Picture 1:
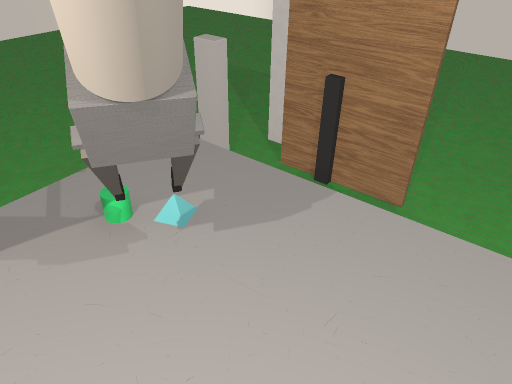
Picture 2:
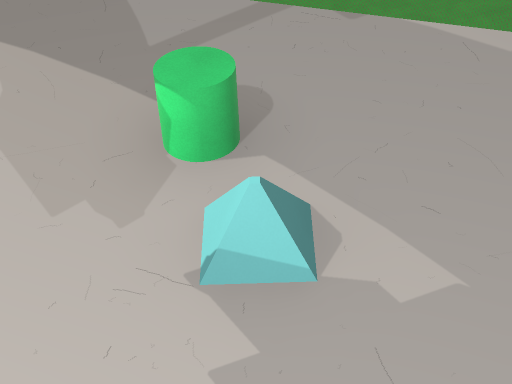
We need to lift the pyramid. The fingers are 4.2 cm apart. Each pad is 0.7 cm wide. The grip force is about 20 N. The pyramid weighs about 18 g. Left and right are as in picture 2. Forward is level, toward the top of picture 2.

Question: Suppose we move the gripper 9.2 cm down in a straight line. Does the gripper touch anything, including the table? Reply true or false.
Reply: false
